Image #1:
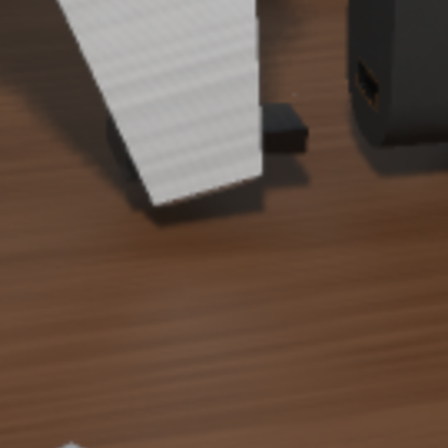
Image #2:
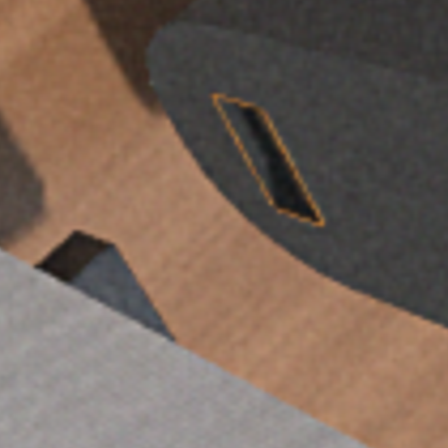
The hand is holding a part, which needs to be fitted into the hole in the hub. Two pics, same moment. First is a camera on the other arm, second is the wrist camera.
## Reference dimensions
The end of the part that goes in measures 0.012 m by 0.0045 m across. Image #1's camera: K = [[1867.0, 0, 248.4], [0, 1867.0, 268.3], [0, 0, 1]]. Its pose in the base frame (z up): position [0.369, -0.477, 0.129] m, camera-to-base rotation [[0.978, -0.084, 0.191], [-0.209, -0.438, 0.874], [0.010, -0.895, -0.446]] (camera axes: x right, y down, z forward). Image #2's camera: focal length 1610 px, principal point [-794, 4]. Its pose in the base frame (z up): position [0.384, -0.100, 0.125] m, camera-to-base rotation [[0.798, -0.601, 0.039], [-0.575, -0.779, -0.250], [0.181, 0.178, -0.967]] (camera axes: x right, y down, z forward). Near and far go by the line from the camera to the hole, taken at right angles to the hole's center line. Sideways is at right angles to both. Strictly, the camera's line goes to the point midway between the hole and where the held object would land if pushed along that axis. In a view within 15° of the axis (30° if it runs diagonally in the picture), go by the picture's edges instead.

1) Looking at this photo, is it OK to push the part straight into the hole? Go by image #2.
Not yet. Swing the part's rear end 4 degrees up in the image, pivoting on its leading end. Shift the part 0.001 m up in the image and 0.007 m towards the camera. Then push it straight in.
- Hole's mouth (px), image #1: [367, 84]
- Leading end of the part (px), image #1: [298, 127]
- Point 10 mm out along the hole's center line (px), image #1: [310, 88]
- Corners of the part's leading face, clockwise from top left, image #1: [289, 102], [309, 128], [306, 154], [287, 126]
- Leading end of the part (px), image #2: [127, 285]
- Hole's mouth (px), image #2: [268, 159]
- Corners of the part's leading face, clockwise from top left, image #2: [75, 227], [115, 242], [180, 344], [138, 326]
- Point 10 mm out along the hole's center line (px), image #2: [173, 234]
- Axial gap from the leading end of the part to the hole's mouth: 0.013 m
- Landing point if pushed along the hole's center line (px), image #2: [247, 191]
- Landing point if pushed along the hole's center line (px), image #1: [375, 122]
